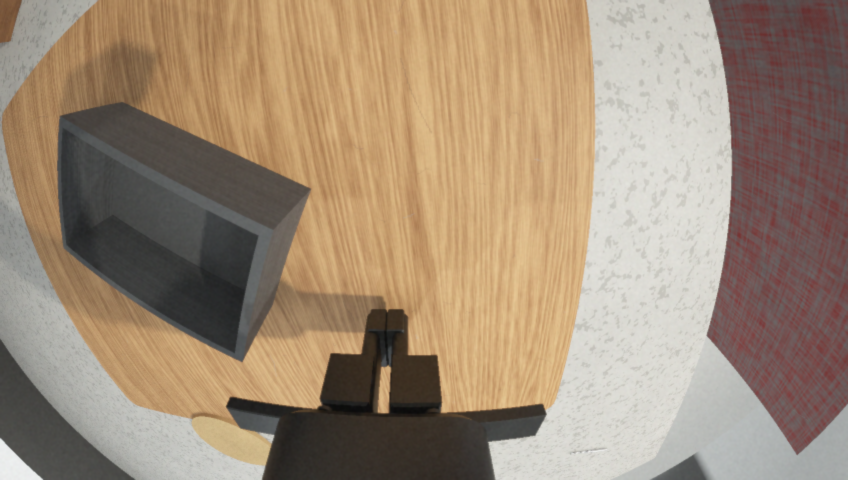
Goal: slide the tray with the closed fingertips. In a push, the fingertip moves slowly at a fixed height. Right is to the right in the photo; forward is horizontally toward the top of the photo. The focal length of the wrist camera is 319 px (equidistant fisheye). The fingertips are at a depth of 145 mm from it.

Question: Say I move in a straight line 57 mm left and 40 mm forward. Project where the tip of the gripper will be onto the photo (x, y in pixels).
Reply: (254, 254)

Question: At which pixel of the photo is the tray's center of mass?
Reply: (167, 216)

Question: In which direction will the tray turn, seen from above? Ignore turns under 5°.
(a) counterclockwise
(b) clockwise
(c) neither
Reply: c
